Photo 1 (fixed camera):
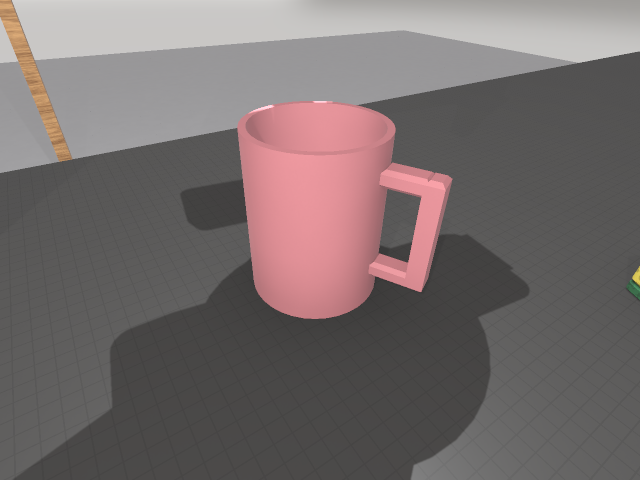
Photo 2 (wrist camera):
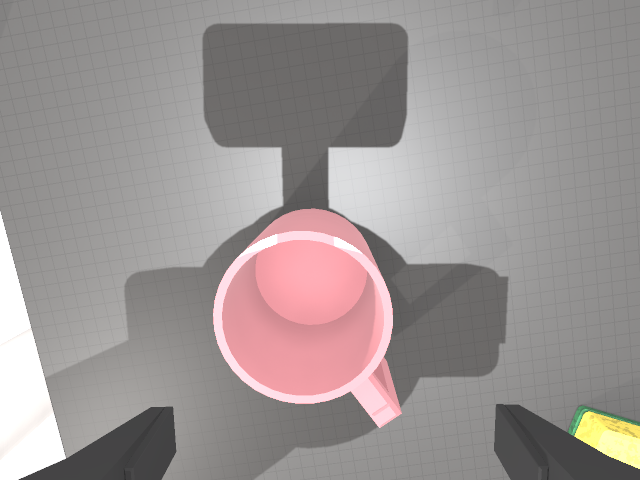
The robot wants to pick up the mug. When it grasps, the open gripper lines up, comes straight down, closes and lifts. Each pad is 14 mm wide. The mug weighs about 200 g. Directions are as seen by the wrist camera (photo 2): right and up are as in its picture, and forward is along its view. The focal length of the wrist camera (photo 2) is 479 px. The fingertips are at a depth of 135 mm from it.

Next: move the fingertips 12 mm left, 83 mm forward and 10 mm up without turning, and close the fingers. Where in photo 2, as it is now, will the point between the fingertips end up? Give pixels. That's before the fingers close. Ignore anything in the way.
[301, 334]

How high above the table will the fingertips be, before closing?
64 mm

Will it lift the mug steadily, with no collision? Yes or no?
Yes

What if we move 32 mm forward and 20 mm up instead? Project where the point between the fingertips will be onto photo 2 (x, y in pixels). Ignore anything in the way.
[330, 333]

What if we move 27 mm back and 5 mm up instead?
[336, 451]
